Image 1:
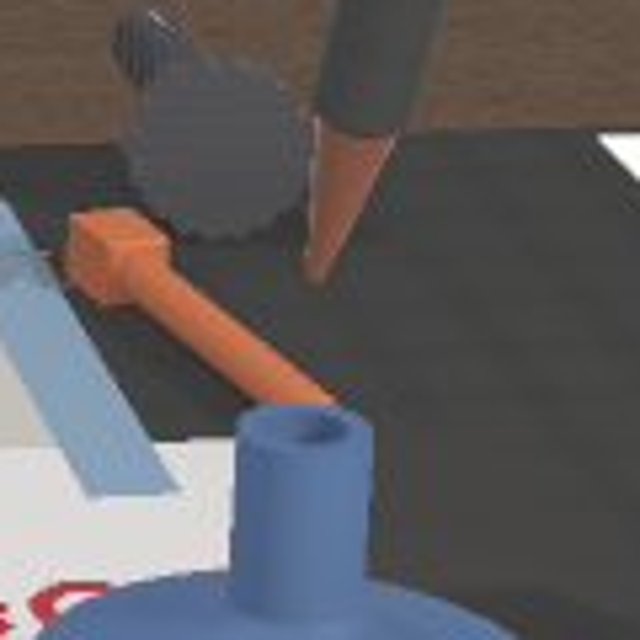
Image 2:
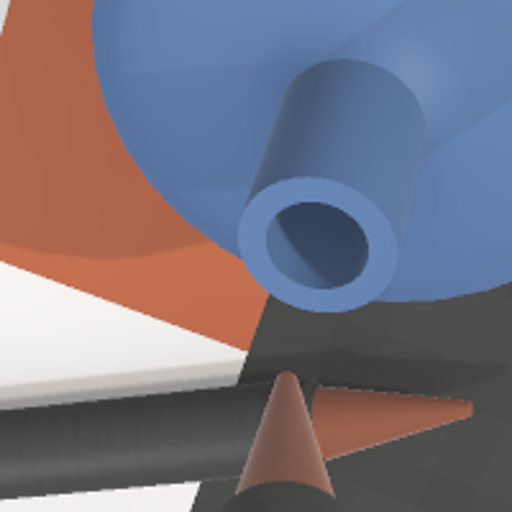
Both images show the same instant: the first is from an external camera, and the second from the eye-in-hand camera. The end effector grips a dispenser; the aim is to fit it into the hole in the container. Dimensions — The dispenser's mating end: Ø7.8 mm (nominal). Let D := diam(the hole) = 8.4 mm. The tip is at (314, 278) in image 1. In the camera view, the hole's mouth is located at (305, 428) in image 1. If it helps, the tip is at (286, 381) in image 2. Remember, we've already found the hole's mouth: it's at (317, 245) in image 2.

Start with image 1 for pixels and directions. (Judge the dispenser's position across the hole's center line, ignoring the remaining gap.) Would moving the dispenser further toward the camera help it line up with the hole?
No
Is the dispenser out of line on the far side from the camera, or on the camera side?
On the camera side, 0.6 mm.
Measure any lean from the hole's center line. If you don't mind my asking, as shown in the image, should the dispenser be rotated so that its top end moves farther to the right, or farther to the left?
Its top end should move 10° farther to the left.
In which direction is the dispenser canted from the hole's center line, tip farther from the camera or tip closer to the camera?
Farther
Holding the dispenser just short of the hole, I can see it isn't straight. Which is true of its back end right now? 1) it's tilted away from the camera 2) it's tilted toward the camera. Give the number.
2
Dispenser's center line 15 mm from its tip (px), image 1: (353, 136)
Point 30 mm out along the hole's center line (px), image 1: (325, 130)
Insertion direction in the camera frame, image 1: [-0.02, 0.93, 0.36]
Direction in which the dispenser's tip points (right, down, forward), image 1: [-0.18, 0.87, 0.46]
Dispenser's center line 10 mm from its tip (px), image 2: (285, 468)
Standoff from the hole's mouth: 15.5 mm
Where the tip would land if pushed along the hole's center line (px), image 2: (323, 251)
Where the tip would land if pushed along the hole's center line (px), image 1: (304, 430)
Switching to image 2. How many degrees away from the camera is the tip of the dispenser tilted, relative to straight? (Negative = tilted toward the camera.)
8°
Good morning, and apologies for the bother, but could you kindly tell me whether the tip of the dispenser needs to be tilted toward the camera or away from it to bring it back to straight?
Toward
